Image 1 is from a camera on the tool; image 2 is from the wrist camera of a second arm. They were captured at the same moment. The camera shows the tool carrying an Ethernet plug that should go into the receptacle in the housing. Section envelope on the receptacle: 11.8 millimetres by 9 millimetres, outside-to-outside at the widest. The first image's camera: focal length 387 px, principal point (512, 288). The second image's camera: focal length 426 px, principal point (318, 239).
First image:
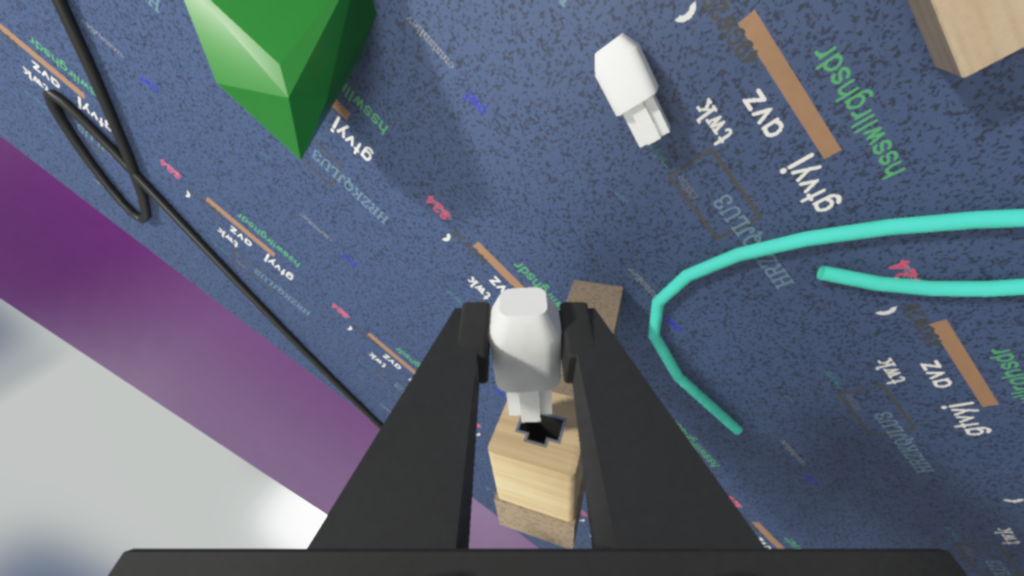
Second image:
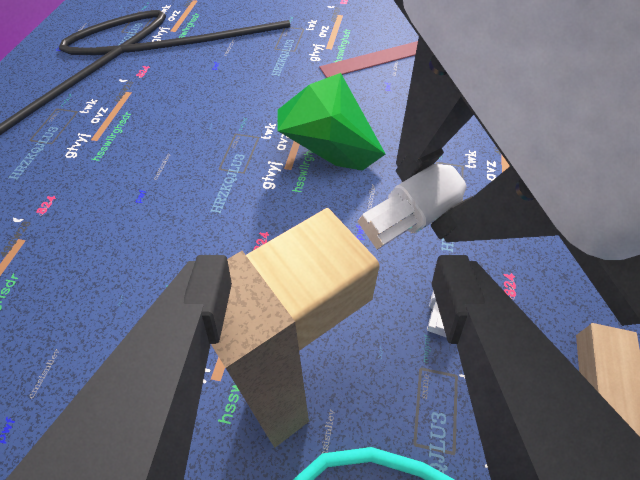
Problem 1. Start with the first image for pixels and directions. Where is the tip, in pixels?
(530, 404)

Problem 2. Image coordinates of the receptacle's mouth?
(541, 425)

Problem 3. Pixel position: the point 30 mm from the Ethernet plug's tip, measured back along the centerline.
(524, 326)

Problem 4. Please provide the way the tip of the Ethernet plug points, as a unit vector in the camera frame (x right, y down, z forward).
[0.07, 0.79, 0.62]

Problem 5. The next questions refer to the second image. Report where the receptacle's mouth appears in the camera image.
(349, 255)

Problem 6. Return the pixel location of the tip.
(369, 232)

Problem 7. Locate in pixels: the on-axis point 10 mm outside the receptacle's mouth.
(374, 239)

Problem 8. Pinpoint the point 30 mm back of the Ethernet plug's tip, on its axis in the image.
(437, 190)

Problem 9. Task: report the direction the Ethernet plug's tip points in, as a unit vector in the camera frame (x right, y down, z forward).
[-0.81, 0.49, -0.32]

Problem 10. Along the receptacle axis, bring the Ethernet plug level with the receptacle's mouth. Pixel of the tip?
(344, 248)

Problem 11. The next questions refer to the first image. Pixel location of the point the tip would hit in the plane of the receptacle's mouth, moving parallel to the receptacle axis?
(531, 425)

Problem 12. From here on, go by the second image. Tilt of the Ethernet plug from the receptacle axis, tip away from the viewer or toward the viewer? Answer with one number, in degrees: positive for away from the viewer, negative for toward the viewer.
0

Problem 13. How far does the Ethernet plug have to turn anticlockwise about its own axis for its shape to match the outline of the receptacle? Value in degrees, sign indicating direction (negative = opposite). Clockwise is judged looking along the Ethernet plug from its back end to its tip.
-19
